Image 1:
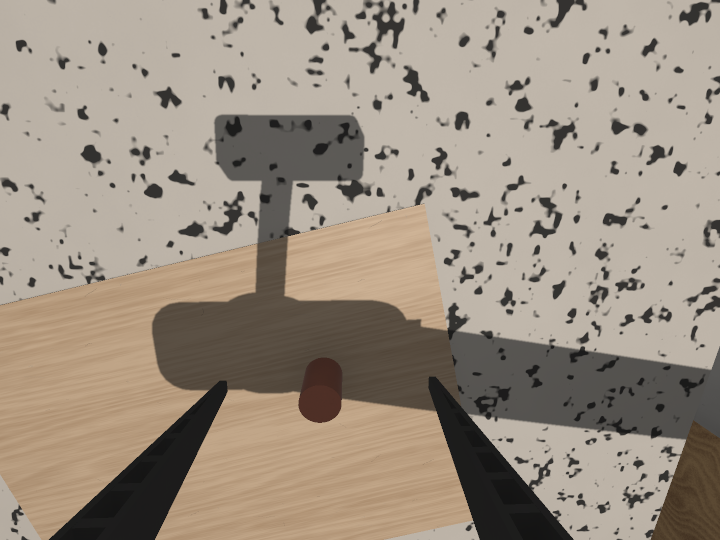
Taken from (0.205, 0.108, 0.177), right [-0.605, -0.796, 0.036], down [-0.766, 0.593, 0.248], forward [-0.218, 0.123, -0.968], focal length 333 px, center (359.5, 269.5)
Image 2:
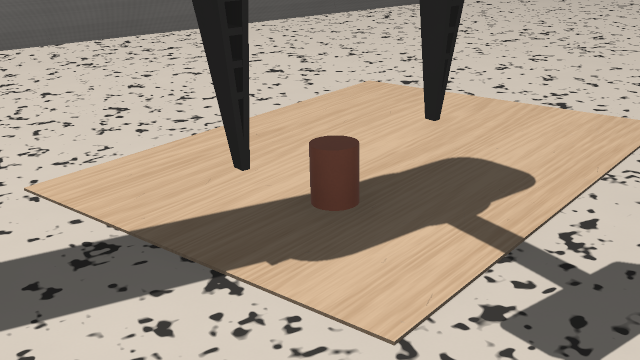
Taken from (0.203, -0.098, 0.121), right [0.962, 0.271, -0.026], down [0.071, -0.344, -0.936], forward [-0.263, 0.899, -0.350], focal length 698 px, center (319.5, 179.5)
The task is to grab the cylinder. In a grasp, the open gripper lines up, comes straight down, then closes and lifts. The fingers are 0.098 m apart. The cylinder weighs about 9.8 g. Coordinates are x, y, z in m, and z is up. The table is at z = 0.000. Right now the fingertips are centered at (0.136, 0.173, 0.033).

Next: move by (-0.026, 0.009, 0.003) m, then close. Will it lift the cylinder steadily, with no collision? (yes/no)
no
